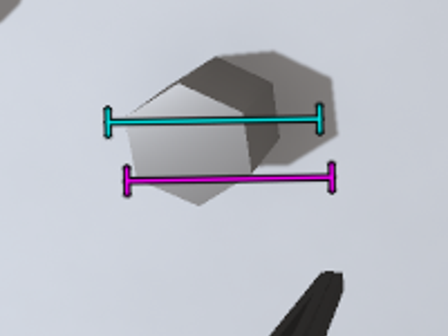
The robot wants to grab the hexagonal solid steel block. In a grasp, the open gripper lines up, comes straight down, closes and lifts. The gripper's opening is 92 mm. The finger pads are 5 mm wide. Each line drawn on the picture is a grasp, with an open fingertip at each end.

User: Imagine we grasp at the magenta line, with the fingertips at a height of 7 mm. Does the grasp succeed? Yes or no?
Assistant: No
